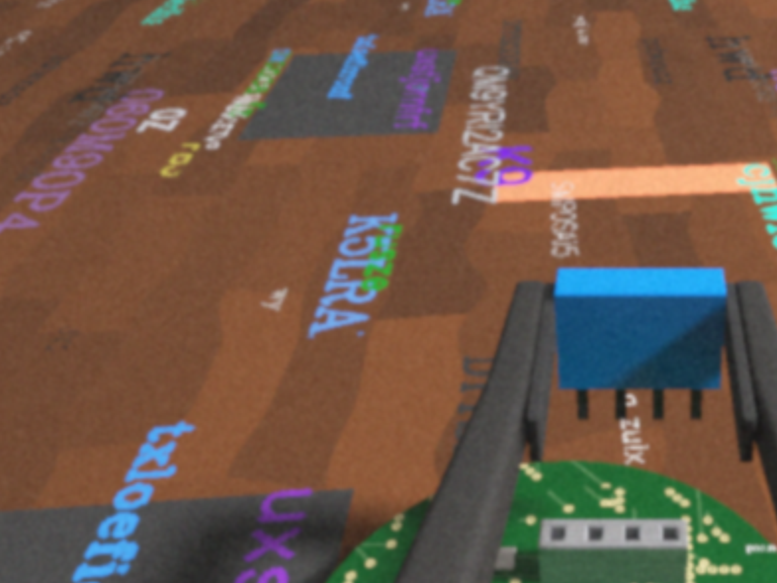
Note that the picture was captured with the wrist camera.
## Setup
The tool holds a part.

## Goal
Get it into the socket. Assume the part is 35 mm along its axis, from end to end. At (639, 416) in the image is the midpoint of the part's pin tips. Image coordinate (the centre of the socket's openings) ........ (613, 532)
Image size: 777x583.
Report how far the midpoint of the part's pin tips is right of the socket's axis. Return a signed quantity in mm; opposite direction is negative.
+6
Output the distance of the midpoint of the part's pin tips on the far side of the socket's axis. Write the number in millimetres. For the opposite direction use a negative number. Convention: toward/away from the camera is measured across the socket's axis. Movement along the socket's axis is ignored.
+12
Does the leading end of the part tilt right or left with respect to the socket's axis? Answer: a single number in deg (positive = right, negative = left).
0
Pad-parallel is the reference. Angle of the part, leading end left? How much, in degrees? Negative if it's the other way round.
0
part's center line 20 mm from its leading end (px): (639, 341)
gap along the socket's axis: 22 mm
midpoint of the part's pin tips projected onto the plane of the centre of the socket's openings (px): (639, 489)
